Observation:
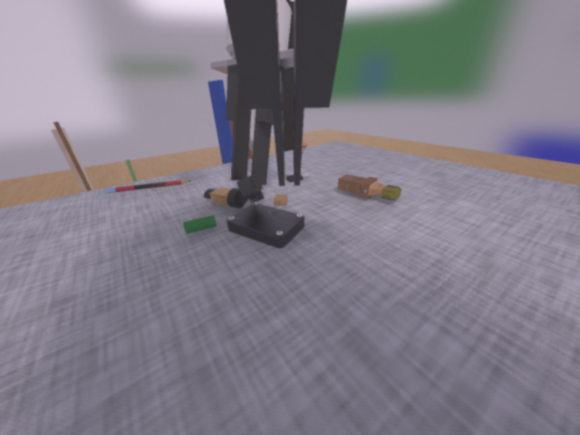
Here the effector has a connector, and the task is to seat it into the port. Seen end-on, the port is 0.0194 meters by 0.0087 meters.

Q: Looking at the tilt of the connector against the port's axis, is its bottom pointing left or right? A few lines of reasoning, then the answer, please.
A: Bottom at (256,201)
20 mm back along its center line: (249,185)
If it were straight, that would be at (254,184)
The difference has a component of 6.0 px left
At about 0.91 px/mm, that's 6.0 / 0.91 = 6.6 mm
Its tail end leans asin(6.6 / 20) = 19° that way, so its bottom points right
Answer: Right
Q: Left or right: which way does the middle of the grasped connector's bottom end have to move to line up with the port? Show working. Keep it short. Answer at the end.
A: Bottom at (256,201), port at (275,213)
Gap along the axis ≈ 6.6 mm
Pushed straight in, it lands at (257,206)
Its miss has a component of 17.3 px left
Scale that way ≈ 0.89 px/mm
Offset = 17.3 / 0.89 = 19.4 mm
Answer: Right
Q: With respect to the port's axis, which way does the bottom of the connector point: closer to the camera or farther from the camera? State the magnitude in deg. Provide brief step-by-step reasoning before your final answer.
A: If it were straight, the connector would be seen about 66° from end-on
It's seen about 83° from end-on
Its tail end leans 83 - 66 = 17° farther from the camera, so its bottom points closer to the camera
Answer: Closer, 17°
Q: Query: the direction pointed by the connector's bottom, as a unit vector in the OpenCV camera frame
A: [0.39, 0.89, 0.24]
